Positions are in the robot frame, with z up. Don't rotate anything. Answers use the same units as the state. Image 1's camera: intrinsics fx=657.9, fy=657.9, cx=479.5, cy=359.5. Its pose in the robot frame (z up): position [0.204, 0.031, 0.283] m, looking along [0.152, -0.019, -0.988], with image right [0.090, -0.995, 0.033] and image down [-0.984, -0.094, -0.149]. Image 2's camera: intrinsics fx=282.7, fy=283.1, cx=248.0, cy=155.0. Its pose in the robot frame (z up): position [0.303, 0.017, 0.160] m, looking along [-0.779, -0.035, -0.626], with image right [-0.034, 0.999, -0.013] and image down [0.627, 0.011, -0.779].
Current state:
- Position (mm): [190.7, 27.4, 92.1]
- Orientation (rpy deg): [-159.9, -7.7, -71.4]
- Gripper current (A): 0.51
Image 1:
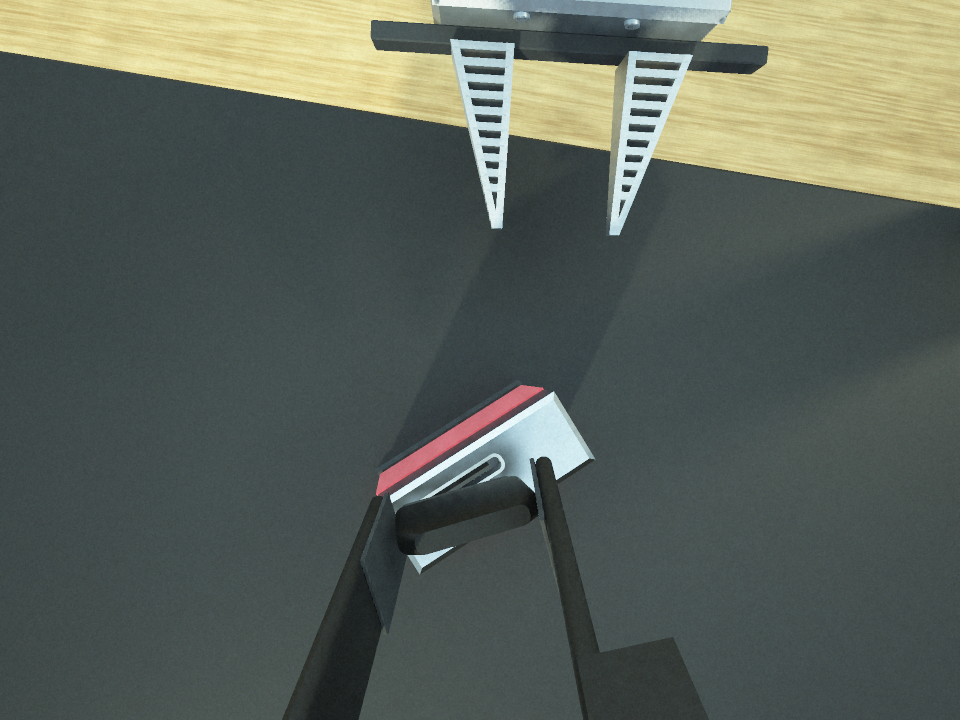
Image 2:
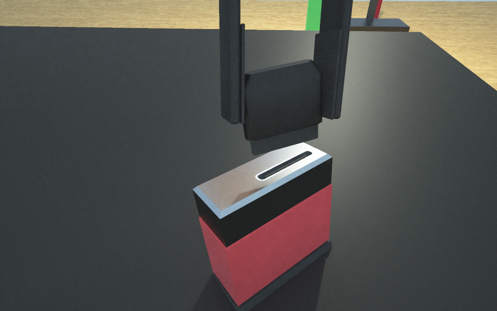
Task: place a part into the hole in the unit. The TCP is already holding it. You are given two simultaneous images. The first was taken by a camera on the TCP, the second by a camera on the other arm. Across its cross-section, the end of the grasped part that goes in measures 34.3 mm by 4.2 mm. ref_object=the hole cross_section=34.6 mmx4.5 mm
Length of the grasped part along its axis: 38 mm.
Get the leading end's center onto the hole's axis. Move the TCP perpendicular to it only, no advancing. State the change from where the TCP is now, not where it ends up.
[0.0, -0.1, 0.0]
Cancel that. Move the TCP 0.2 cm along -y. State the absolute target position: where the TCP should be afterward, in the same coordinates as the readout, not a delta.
[190.7, 25.4, 92.1]
